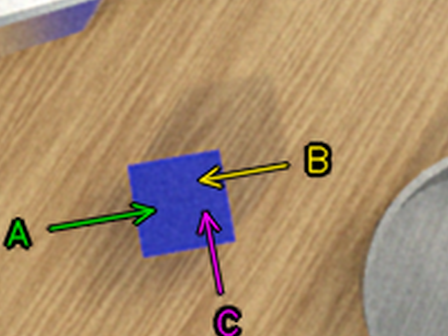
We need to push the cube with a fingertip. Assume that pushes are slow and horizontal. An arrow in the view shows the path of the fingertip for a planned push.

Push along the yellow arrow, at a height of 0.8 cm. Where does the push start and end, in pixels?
From [286, 165] to [201, 180]

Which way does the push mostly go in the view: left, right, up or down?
left

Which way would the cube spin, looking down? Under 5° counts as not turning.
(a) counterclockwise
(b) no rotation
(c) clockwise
a
